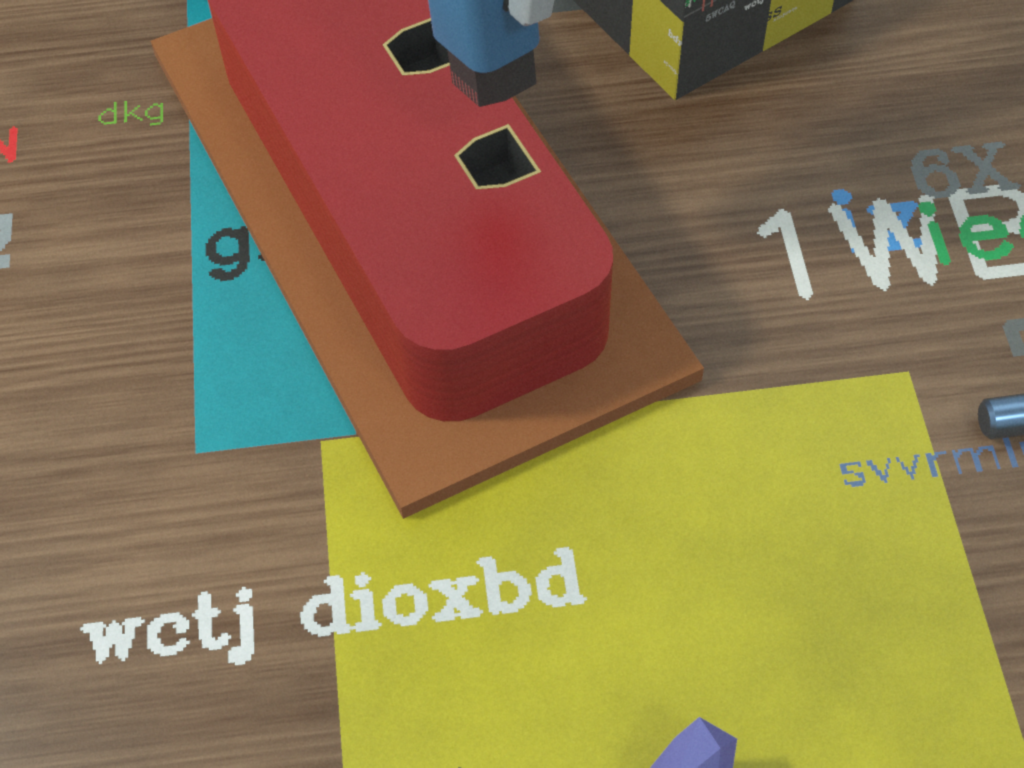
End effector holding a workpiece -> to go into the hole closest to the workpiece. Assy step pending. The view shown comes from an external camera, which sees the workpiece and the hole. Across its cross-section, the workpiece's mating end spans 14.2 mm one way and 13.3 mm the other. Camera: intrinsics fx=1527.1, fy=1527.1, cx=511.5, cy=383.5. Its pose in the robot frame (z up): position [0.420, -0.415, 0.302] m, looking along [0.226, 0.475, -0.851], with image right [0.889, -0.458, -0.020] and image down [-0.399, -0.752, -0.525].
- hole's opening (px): (495, 160)
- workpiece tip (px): (491, 82)
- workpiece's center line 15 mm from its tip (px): (484, 25)
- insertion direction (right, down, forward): [0.02, 0.53, 0.85]
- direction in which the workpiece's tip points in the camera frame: [0.08, 0.62, 0.78]
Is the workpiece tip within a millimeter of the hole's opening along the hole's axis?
no
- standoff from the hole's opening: 25.4 mm
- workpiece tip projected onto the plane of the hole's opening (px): (495, 160)
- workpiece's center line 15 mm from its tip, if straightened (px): (489, 30)
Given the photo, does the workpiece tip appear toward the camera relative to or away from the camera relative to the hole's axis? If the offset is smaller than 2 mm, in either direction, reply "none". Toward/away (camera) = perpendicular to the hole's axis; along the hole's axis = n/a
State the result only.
none
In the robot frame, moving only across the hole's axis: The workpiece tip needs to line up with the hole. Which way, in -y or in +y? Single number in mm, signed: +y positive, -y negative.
0.0
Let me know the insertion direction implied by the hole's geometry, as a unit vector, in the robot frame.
[0.00, 0.00, -1.00]
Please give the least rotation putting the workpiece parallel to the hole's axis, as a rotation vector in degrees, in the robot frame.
[7, 0, 0]
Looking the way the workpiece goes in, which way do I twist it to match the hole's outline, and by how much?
Clockwise, 9°
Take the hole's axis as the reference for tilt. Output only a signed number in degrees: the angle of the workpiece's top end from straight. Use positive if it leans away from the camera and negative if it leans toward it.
7
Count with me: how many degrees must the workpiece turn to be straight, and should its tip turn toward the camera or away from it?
7 degrees, away from the camera.
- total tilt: 7°
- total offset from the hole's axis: 0.0 mm
